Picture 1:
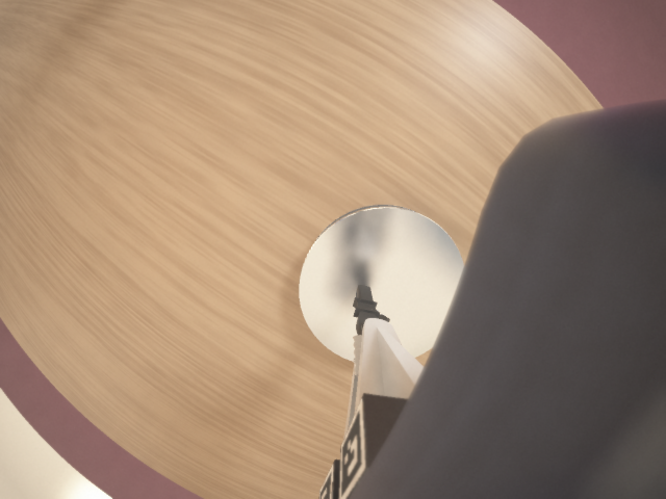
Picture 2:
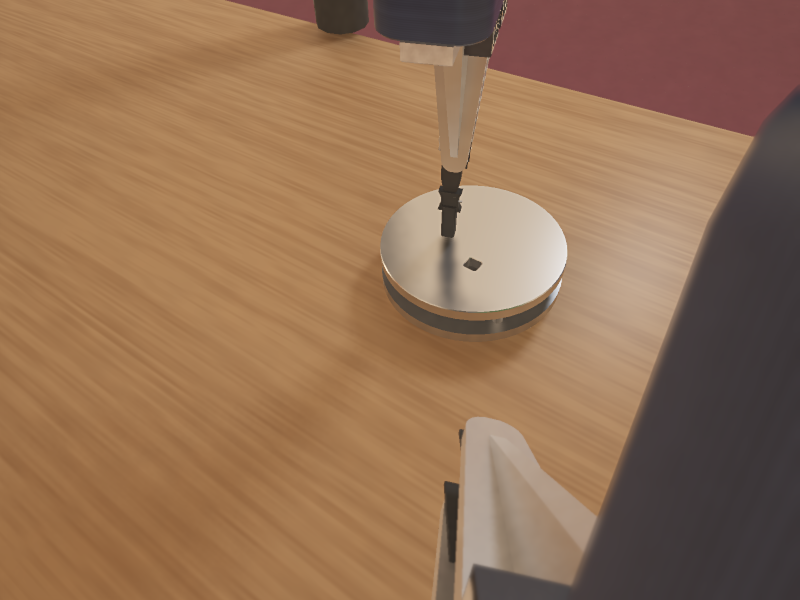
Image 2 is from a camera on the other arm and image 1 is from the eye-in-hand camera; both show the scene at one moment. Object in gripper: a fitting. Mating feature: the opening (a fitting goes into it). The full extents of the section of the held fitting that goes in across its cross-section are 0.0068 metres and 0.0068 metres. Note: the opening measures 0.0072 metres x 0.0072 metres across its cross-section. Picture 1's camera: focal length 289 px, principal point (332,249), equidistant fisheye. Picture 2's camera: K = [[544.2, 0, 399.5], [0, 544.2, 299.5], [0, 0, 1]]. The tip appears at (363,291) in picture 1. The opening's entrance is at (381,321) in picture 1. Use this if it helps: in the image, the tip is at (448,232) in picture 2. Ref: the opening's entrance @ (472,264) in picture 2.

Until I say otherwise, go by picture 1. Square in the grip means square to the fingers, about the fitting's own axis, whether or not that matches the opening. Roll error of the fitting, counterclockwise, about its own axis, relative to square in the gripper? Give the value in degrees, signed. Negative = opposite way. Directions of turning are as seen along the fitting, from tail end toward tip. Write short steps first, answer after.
Across its tip, its midline runs from (356,289) to (369,292)
Square in the fingers, that would run from (356,289) to (369,292)
So it's rolled about 0°
=> 0
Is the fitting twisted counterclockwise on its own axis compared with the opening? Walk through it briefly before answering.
Across its tip, its midline runs from (356,289) to (369,292)
Matched to the opening, that would run from (357,287) to (368,294)
So it's rolled about 22° counterclockwise
=> Yes
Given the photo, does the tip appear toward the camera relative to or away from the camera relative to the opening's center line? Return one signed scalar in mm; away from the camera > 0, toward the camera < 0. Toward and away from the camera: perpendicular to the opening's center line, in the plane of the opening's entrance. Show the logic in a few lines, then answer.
Picture 1: tip at (363,291), opening at (381,321)
Picture 2: tip at (448,232), opening at (472,264)
Let g be the gap along the axis, d the offset away from picture 1's camera, and s the offset to the right in picture 1
s ≈ -7.2 mm
In picture 1 it looks -17.6 mm out along the axis: 0.47 g + 0.88 d + 0.04 s = -17.6
In picture 2 it looks 14.8 mm out along the axis: 0.71 g - 0.67 d + 0.22 s = 14.8
Solving: g = 3.0 mm, d = -21.3 mm
=> -21.3
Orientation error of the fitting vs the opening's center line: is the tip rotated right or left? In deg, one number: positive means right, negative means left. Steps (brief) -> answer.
Tip at (363,291)
20 mm back along its center line: (365,307)
If it were straight, that would be at (364,307)
The difference has a component of 0.6 px right
At about 2.19 px/mm, that's 0.6 / 2.19 = 0.3 mm
Its tail end leans asin(0.3 / 20) = 1° that way, so its tip points left
=> -1
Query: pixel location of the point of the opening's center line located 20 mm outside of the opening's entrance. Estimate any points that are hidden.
(385,339)
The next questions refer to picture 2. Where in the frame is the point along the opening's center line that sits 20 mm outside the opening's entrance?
(475,232)
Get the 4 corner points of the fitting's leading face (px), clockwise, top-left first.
(443,227), (456,229), (453,238), (440,236)
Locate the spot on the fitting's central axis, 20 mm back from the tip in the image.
(450,201)
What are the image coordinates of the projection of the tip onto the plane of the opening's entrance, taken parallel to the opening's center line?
(448,237)
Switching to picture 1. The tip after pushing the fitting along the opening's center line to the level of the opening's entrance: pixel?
(362,289)
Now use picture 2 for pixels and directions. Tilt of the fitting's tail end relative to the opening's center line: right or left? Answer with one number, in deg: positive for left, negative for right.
-1
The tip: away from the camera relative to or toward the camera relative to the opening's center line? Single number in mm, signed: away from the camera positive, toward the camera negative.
18.4
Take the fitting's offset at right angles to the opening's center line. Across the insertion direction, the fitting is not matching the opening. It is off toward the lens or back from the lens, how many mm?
Back from the lens, 18.4 mm.
